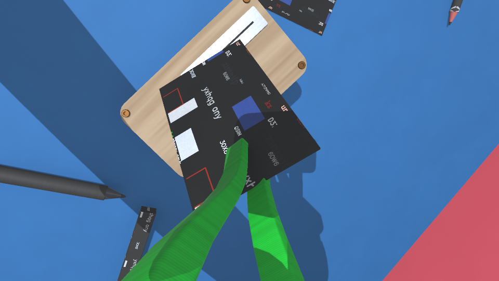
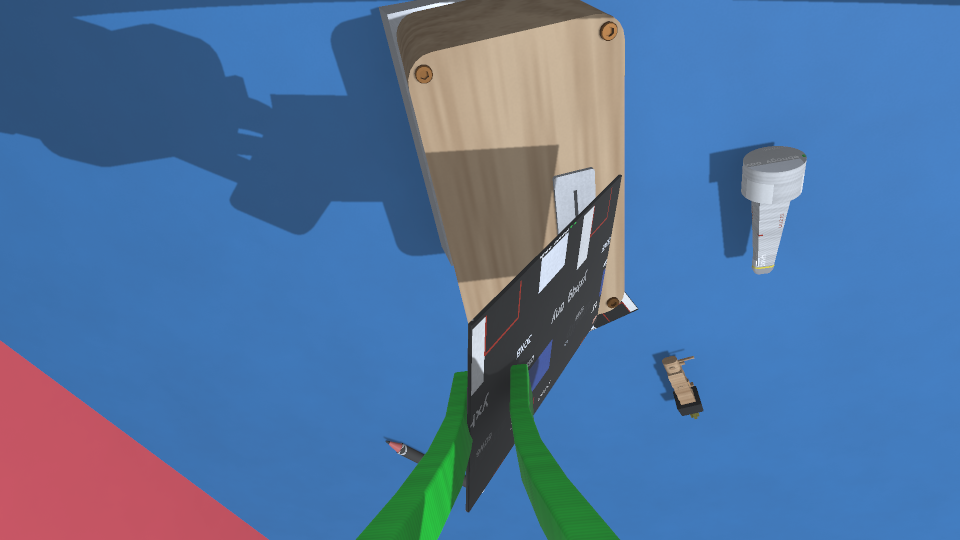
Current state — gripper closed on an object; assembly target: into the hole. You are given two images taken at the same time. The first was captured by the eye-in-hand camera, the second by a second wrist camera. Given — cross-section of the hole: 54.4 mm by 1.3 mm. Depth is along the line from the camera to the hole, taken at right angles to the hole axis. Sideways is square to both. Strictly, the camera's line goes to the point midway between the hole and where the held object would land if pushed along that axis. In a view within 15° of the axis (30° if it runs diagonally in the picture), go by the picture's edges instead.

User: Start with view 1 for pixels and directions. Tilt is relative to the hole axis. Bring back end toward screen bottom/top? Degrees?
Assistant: Toward screen top, 37°
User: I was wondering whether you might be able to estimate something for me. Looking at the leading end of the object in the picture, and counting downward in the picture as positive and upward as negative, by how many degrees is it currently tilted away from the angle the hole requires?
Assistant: -37°
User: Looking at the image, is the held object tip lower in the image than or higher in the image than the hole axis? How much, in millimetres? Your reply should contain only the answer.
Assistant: 14.3 mm lower
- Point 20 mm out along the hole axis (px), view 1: (224, 43)
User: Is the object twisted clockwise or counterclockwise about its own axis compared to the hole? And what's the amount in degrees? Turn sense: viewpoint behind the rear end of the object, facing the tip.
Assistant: 10° clockwise
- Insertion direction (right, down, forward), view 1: [-0.11, -0.15, 0.98]
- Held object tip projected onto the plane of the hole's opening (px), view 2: (574, 206)
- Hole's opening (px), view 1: (224, 49)
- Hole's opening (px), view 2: (579, 249)
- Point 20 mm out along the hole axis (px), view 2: (597, 279)
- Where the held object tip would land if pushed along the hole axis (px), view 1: (202, 70)
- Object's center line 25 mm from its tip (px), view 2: (578, 289)
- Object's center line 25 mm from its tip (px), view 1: (211, 90)
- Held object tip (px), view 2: (607, 253)
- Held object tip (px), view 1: (199, 64)
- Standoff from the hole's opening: 31.8 mm
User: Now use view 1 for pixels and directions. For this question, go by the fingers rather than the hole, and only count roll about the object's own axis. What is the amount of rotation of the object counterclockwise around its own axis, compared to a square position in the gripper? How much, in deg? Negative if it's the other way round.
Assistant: -14
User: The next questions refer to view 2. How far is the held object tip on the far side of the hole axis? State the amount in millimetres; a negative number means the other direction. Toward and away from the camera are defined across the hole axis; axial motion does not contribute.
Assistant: -19.1
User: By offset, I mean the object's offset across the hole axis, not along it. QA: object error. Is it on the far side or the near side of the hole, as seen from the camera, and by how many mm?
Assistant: Near side, 19.1 mm
